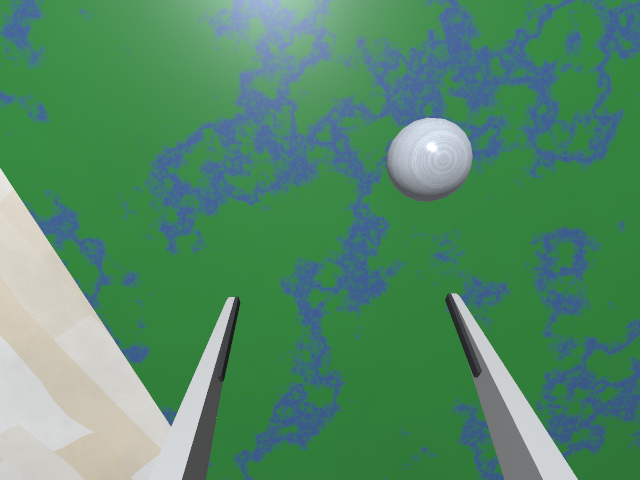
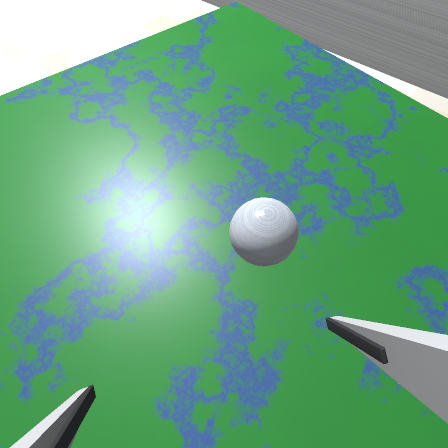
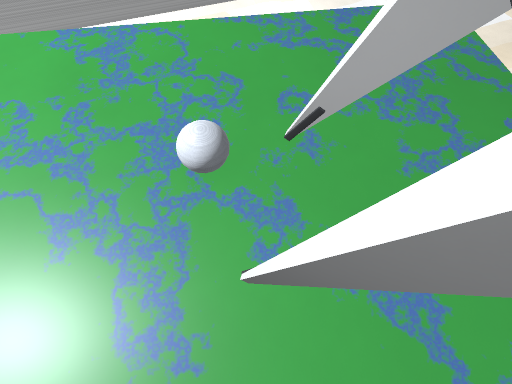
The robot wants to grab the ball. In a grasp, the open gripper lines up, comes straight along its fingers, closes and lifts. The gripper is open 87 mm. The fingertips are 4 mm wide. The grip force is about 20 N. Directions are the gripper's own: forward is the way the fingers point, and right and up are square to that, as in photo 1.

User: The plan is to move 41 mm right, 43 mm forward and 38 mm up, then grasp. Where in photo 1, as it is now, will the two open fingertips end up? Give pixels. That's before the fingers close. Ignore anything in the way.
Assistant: [333, 166] and [529, 163]

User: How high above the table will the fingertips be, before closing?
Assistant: 21 mm

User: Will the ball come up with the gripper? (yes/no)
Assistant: yes

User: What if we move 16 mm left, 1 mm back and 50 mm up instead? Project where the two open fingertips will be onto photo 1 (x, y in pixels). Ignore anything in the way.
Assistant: [159, 202] and [435, 199]

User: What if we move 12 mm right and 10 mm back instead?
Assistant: [265, 318] and [482, 315]
